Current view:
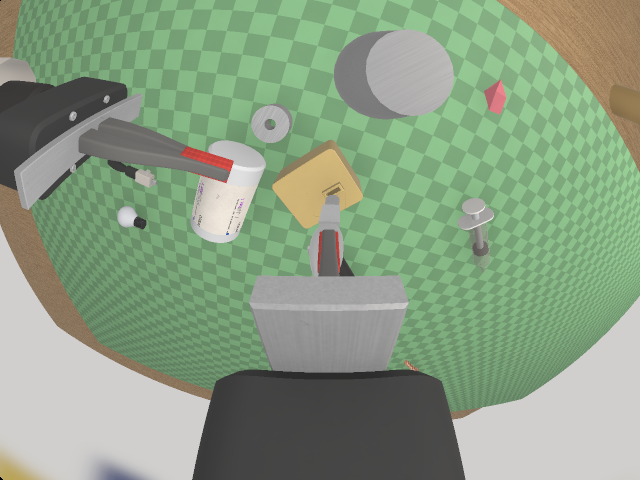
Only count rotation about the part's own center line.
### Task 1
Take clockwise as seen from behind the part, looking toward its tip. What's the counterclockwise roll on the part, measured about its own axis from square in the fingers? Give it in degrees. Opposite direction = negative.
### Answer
0
